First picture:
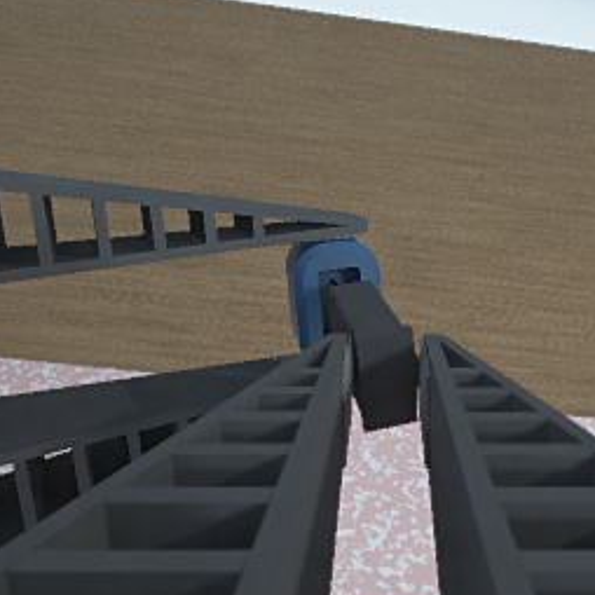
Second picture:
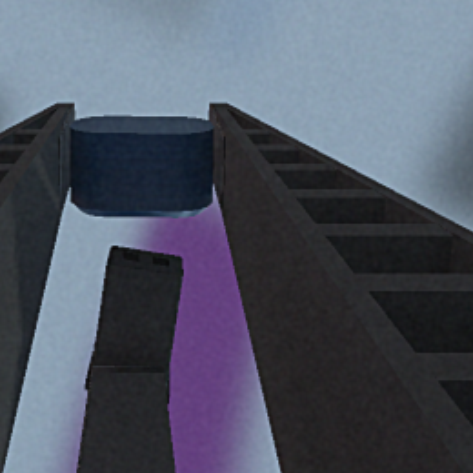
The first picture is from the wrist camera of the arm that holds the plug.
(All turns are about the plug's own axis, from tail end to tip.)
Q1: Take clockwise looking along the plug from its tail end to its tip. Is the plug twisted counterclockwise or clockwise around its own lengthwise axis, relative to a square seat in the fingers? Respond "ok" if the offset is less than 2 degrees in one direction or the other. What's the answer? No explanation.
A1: counterclockwise
